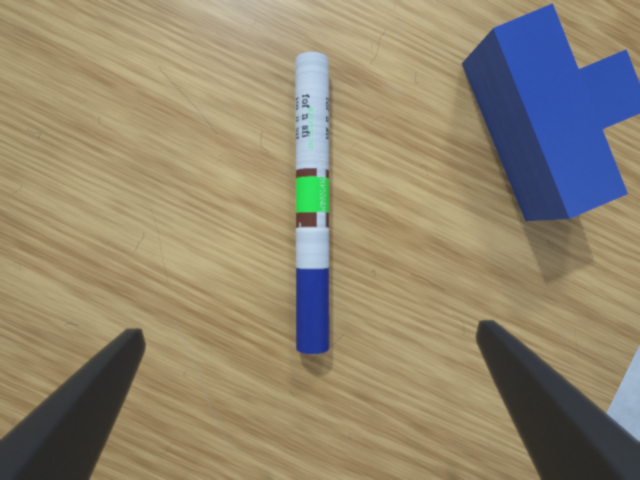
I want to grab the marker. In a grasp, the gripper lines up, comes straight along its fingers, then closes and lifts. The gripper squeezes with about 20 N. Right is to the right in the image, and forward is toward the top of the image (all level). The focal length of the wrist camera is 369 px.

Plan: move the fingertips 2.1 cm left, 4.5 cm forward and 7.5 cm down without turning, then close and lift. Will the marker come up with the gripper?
No.
